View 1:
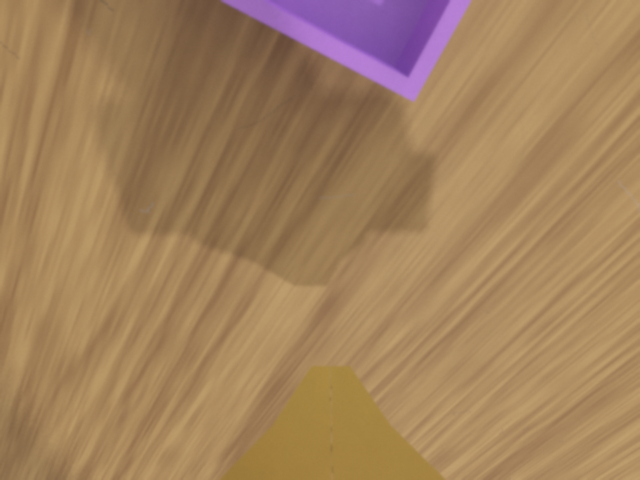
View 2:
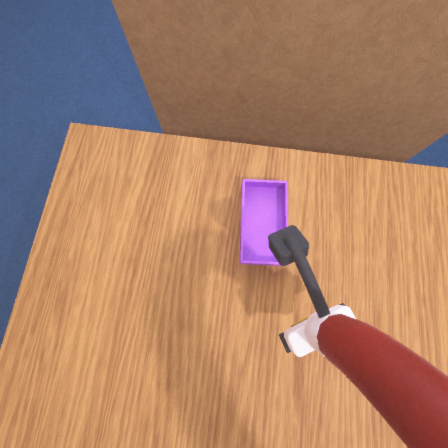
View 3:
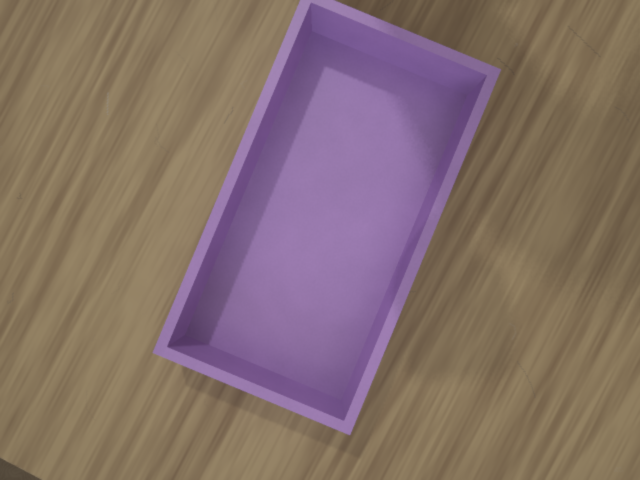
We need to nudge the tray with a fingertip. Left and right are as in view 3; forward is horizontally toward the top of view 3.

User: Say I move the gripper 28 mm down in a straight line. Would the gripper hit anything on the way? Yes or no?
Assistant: No
